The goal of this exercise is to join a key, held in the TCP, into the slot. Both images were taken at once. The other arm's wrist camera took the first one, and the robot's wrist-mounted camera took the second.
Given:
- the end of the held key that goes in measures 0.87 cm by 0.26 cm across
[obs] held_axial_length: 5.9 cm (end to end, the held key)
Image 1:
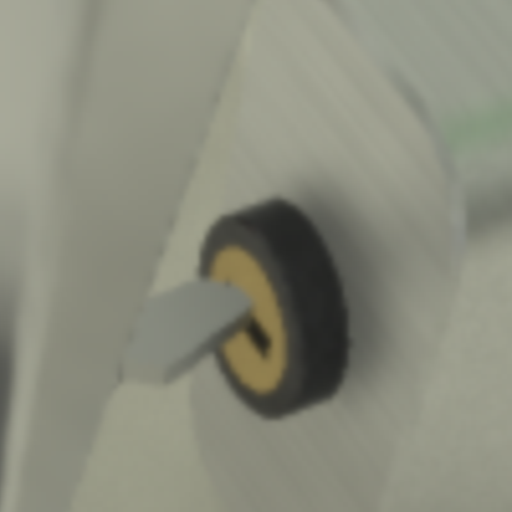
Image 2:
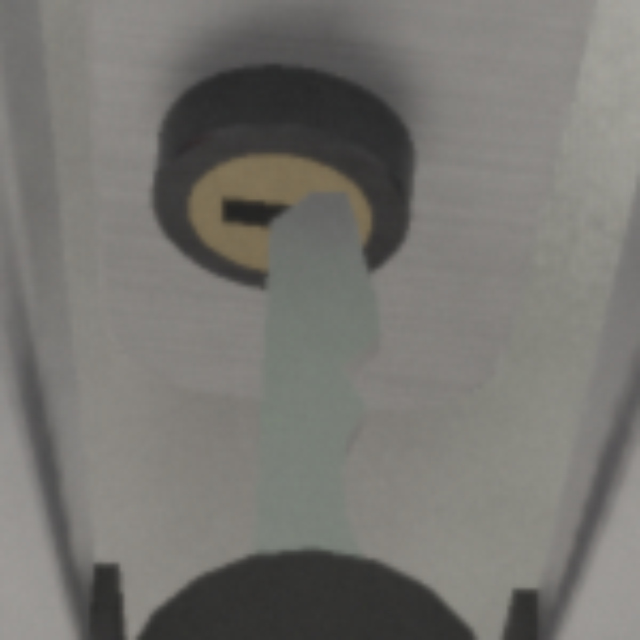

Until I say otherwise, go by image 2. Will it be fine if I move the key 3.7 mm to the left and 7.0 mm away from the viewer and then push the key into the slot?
No. Tilt the key's back end 2.8 deg to the left, pivoting on its leading end. Then make that move, and guide it straight in.
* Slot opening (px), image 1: (247, 320)
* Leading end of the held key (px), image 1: (245, 304)
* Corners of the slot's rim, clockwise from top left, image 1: (227, 277), (272, 339), (267, 363), (222, 301)
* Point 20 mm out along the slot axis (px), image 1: (78, 384)
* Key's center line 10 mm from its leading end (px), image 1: (161, 340)
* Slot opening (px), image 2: (280, 215)
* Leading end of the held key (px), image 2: (328, 203)
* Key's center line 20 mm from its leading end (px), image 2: (319, 430)
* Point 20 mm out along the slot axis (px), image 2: (256, 432)
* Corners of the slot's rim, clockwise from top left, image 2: (222, 196), (339, 209), (337, 234), (221, 222)
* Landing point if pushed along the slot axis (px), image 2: (332, 163)
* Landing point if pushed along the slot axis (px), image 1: (276, 293)
